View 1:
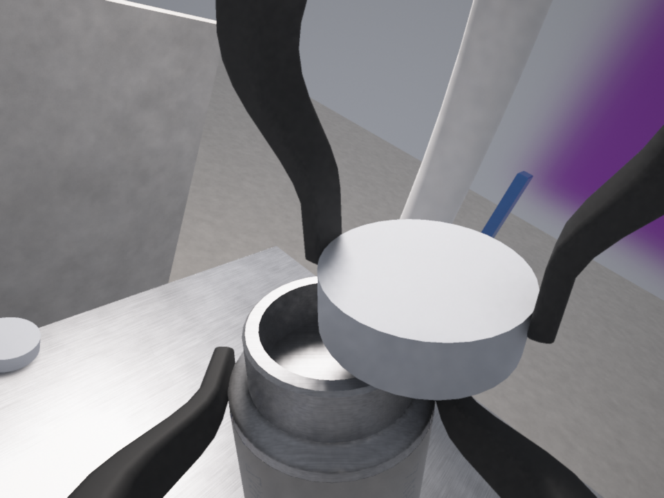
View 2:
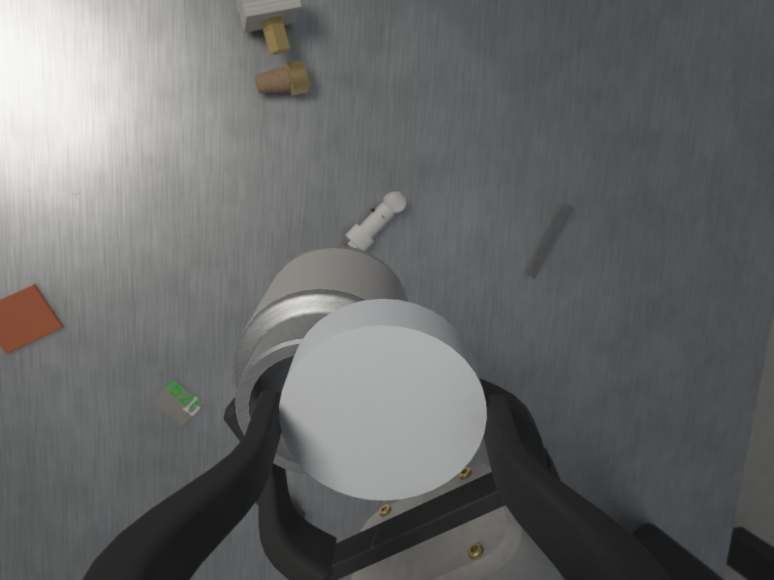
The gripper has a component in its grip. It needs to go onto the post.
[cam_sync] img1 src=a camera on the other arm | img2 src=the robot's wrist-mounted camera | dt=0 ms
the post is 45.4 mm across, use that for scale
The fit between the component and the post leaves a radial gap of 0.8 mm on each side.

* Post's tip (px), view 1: (332, 324)
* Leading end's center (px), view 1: (417, 321)
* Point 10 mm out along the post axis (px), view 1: (332, 292)
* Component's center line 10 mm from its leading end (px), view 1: (421, 288)
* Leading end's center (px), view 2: (383, 384)
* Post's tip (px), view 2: (315, 412)
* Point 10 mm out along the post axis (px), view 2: (310, 435)
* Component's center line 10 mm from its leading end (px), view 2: (383, 405)
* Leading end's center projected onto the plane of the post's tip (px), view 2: (383, 380)
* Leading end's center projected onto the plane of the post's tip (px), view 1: (416, 326)

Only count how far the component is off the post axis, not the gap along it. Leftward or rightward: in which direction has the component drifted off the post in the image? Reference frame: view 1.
Rightward

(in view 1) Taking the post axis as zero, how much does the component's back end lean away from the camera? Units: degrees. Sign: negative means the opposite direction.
0

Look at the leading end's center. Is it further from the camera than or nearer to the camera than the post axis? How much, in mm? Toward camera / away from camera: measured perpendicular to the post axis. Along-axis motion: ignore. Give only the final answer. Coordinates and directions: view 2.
12.7 mm nearer
